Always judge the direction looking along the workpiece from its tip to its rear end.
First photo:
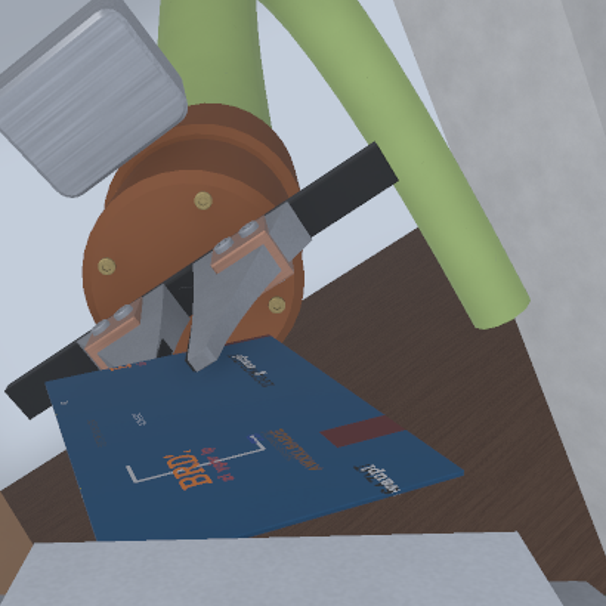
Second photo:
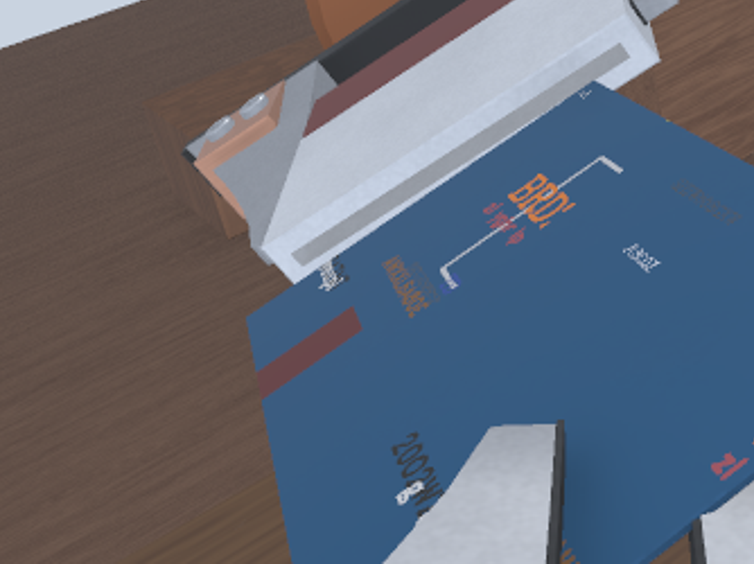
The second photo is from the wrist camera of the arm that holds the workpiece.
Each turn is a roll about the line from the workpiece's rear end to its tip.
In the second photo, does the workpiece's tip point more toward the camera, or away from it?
away

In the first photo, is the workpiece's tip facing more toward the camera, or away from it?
toward

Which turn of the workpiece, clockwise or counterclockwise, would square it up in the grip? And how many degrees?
counterclockwise, 29°

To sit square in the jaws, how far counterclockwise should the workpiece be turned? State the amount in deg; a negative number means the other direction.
29
